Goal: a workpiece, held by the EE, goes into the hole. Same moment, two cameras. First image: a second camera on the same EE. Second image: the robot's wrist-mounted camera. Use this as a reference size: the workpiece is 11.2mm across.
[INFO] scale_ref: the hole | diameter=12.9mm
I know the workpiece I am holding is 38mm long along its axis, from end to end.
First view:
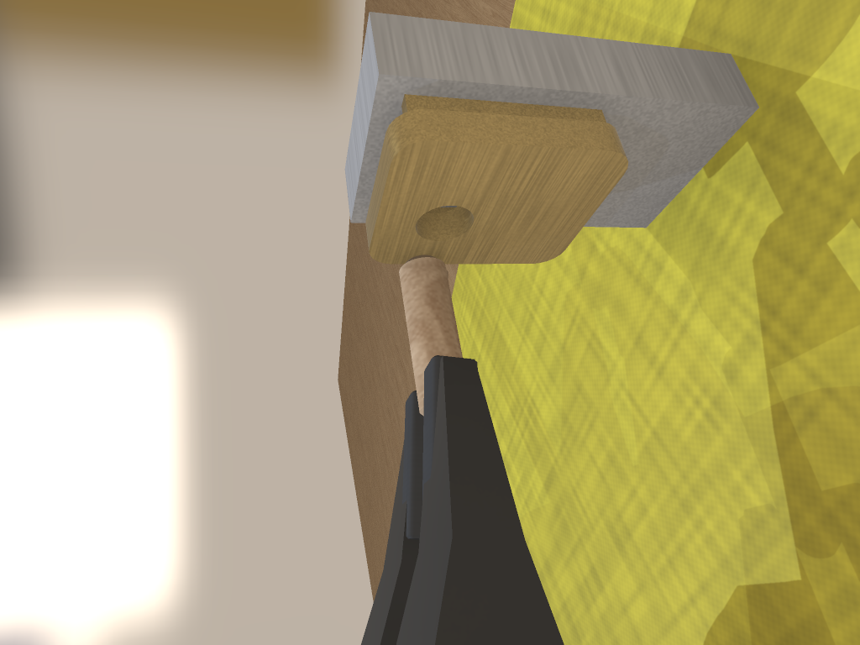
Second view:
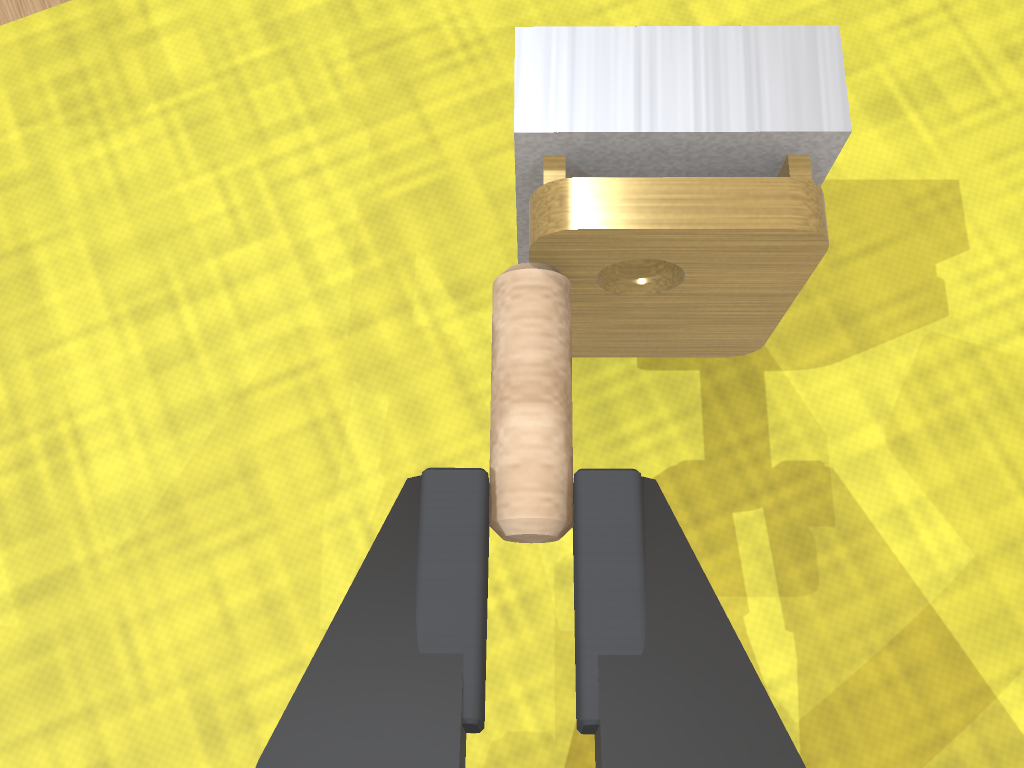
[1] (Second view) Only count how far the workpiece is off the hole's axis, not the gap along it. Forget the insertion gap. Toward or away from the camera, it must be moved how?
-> Away from the camera

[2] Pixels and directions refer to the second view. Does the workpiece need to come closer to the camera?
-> No.

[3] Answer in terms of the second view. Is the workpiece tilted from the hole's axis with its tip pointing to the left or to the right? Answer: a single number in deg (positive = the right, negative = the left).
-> 0

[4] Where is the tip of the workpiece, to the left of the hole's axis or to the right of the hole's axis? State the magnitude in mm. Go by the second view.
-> 15.7 mm left

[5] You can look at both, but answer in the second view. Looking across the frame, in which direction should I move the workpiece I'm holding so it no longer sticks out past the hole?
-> To the right.

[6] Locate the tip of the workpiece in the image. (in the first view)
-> [421, 263]

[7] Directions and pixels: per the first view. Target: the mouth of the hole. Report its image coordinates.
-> [444, 224]

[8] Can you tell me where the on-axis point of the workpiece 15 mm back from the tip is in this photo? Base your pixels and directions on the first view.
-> [430, 319]

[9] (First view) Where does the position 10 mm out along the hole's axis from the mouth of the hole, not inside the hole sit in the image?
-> [452, 263]

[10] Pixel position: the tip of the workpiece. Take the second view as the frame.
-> [531, 274]

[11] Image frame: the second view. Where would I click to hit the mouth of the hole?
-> [640, 278]

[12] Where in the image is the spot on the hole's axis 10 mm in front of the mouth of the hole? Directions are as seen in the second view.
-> [642, 342]

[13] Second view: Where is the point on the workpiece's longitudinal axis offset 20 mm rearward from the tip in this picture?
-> [531, 406]

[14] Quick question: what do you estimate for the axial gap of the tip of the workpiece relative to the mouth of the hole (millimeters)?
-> 0.2

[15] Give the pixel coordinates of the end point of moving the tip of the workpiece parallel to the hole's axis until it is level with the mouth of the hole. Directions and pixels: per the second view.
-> [531, 273]

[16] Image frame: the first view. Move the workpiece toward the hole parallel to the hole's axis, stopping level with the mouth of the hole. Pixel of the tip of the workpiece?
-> [421, 263]
